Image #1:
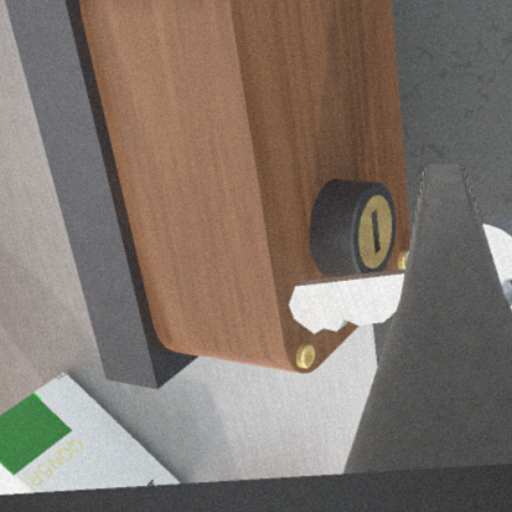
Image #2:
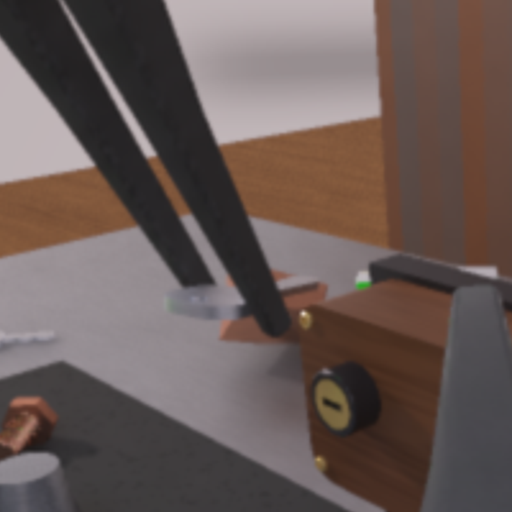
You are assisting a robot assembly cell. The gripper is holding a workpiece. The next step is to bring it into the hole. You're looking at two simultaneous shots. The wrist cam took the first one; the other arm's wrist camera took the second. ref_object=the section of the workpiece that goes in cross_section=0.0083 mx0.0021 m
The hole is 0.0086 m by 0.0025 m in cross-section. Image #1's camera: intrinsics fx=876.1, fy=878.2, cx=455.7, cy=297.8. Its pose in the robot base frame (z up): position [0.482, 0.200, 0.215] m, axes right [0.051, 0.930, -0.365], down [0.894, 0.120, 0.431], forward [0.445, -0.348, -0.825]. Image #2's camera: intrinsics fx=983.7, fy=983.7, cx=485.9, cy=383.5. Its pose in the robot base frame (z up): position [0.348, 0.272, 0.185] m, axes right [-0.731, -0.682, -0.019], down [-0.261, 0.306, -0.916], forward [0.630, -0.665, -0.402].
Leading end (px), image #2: (312, 281)
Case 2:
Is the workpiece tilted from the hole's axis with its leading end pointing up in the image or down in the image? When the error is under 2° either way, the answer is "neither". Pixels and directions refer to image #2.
neither
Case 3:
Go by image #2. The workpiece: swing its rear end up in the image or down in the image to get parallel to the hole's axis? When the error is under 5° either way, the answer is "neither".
neither
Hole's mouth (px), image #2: (332, 404)
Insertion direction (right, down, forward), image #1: [-0.93, -0.12, 0.35]
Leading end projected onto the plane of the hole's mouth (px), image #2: (324, 277)
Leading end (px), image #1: (296, 309)
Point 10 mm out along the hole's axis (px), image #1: (422, 236)
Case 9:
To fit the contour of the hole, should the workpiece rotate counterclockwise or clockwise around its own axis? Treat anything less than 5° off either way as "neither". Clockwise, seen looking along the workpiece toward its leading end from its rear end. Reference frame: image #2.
neither
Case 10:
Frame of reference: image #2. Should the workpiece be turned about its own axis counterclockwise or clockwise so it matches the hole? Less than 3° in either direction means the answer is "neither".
neither
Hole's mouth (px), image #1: (375, 231)
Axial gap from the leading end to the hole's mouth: 3.9 mm
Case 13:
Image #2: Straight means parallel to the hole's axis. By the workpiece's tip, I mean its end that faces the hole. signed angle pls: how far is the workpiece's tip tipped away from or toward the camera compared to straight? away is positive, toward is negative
+19.0°
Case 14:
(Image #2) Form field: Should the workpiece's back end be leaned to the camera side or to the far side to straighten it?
The back end should be leaned 19.0° to the far side.
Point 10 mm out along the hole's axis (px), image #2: (302, 416)
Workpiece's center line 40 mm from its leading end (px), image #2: (203, 304)
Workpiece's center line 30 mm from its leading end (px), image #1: (447, 294)
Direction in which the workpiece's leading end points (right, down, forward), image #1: [-0.81, 0.07, 0.59]
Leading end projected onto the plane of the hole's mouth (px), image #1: (275, 306)
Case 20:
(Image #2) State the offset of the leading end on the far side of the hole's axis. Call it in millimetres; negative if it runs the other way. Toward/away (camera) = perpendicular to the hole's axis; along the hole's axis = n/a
-17.1
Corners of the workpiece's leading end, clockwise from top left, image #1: (288, 305), (297, 299), (303, 313), (294, 319)
